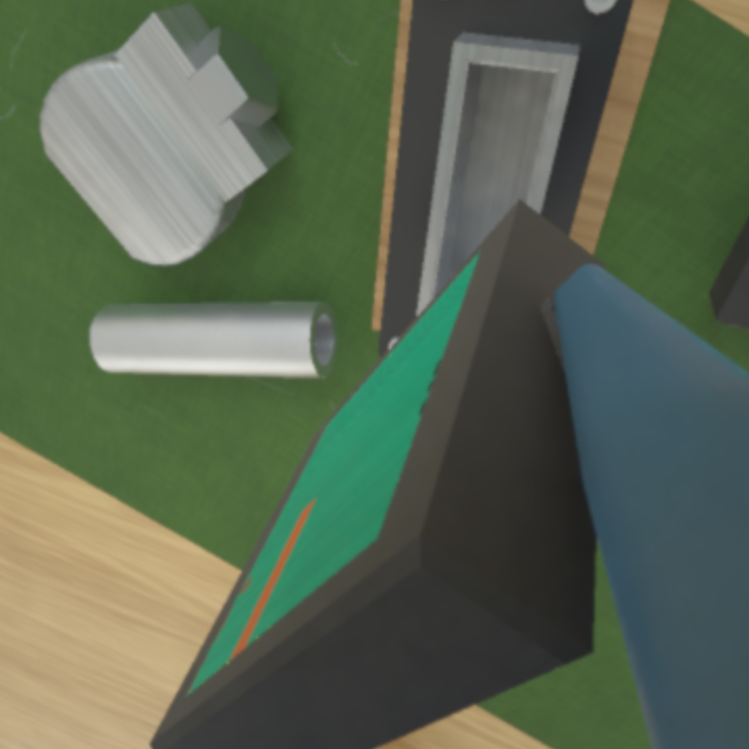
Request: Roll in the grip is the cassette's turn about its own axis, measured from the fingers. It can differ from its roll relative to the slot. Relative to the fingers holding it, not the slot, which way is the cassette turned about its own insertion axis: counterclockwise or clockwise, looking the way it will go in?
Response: Counterclockwise

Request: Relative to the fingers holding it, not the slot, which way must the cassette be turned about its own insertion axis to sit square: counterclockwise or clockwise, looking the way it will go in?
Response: Clockwise

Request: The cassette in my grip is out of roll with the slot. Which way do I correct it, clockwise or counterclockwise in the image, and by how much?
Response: Counterclockwise, by 29°.

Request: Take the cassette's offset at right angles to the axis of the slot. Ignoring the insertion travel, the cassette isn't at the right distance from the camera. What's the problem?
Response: It's too far from the camera.
